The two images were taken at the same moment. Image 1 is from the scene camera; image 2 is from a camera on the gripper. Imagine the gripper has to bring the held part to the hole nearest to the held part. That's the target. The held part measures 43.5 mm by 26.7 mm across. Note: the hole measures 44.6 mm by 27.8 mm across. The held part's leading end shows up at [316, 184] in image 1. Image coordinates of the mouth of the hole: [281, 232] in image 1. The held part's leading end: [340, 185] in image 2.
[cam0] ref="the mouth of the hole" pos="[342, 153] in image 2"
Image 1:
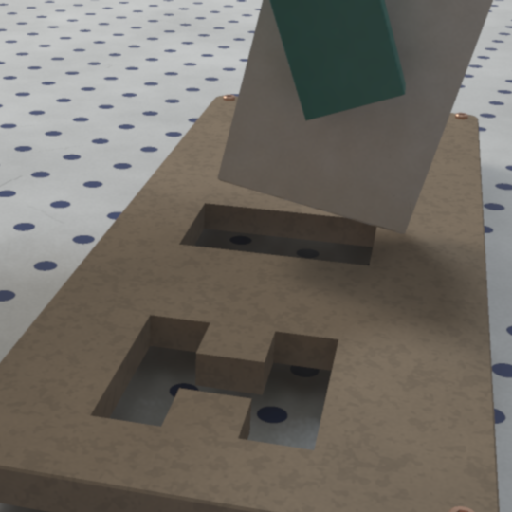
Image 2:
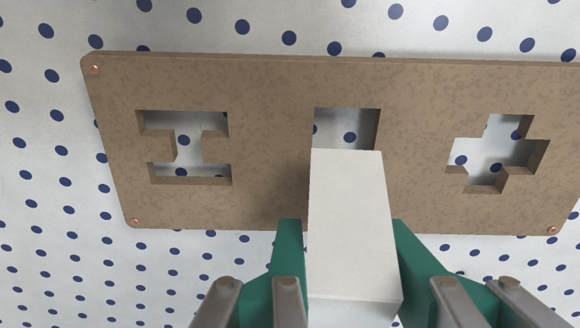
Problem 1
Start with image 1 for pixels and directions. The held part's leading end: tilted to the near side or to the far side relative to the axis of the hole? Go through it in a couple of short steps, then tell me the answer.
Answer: If it were straight, the held part would be seen about 70° from end-on
It's seen about 65° from end-on
Its tail end leans 70 - 65 = 5° to the near side, so its leading end points to the far side
Answer: far side
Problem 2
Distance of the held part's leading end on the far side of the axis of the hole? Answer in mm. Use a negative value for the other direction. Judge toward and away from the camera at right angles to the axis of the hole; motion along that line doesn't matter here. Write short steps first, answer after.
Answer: Image 1: leading end at [316, 184], hole at [281, 232]
Image 2: leading end at [340, 185], hole at [342, 153]
Let g be the gap along the axis, d the offset away from image 1's camera, and s the offset to the right in image 1
s ≈ 7.5 mm
In image 1 it looks 11.7 mm out along the axis: 0.92 g + 0.39 d - 0.01 s = 11.7
In image 2 it looks -3.7 mm across the axis (right is positive): 0.98 d - 0.18 s = -3.7
Solving: g = 13.8 mm, d = -2.4 mm
Answer: -2.4
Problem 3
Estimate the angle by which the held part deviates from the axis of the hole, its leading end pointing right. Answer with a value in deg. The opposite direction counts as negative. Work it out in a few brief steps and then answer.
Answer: Leading end at [316, 184]
10 mm back along its center line: [328, 146]
If it were straight, that would be at [319, 143]
The difference has a component of 8.9 px right
At about 4.38 px/mm, that's 8.9 / 4.38 = 2.0 mm
Its tail end leans asin(2.0 / 10) = 12° that way, so its leading end points left
Answer: -12
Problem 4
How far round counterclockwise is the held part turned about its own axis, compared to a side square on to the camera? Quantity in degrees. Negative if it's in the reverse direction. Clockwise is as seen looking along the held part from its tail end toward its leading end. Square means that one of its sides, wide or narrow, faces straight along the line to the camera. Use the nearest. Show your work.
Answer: Across its leading end, its midline runs from [230, 159] to [403, 209]
Square to the camera, that would run from [230, 158] to [403, 210]
So it's rolled about 1° counterclockwise
Answer: 1
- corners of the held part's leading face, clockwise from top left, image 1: [239, 139], [405, 187], [401, 233], [220, 180]
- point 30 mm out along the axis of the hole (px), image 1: [288, 112]
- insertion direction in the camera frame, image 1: [-0.01, 0.90, 0.44]
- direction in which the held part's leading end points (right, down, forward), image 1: [-0.20, 0.82, 0.53]
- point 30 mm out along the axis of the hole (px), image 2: [351, 194]
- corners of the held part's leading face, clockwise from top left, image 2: [313, 148], [378, 150], [363, 216], [309, 213]
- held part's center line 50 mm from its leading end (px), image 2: [344, 297]
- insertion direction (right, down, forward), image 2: [0.00, -0.54, 0.84]
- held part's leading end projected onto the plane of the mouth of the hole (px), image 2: [337, 167]
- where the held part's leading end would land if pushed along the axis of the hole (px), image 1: [312, 238]
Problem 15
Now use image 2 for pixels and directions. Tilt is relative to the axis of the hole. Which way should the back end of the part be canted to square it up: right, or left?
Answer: It should be canted right.
